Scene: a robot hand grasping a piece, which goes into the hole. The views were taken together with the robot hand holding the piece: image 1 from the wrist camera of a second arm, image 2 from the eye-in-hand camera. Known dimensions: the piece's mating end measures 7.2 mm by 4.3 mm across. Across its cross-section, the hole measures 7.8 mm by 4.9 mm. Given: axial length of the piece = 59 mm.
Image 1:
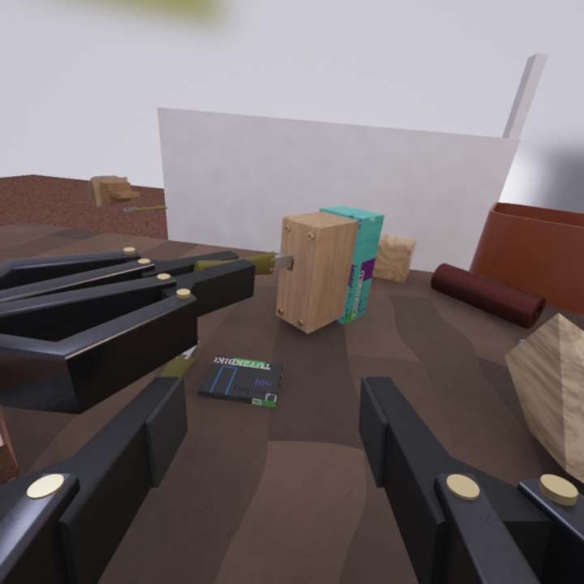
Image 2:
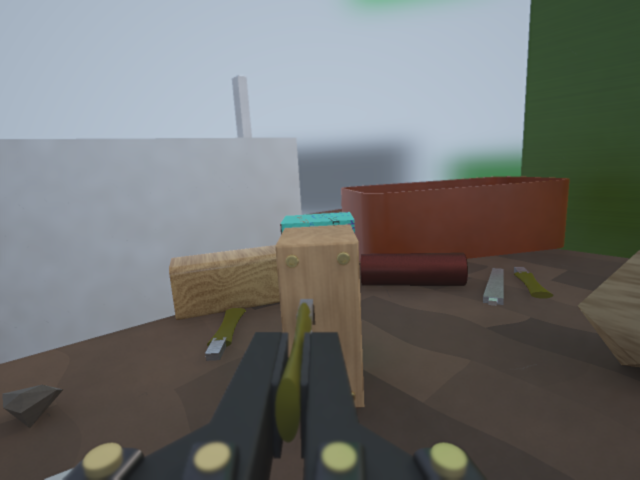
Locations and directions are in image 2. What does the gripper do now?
Tilt the piece's tail end 3.4° further from the camera, pivoting on its leading end. Turn it 3.2° anticlockwise, as seen from its tail end. Shift the piece 0.5 mm to the right and 2.6 mm further from the camera. Then guide it straight in.
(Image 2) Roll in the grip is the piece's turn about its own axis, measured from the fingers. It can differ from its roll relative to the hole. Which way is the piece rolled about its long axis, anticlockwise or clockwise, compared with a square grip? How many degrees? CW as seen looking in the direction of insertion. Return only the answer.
0.0°
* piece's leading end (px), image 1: [289, 260]
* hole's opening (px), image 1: [290, 264]
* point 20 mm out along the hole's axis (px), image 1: [264, 271]
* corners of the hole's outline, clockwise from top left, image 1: [287, 256], [293, 259], [292, 271], [286, 269]
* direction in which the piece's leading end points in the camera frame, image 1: [0.71, -0.19, 0.68]
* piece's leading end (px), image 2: [306, 308]
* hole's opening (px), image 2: [307, 315]
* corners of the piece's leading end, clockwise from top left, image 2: [300, 298], [313, 298], [313, 318], [300, 318]
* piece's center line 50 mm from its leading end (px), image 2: [292, 384]
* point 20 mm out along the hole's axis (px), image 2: [305, 342]
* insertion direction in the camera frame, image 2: [0.00, -0.21, 0.98]
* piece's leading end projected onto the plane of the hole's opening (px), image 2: [306, 308]
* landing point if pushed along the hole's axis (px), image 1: [290, 259]
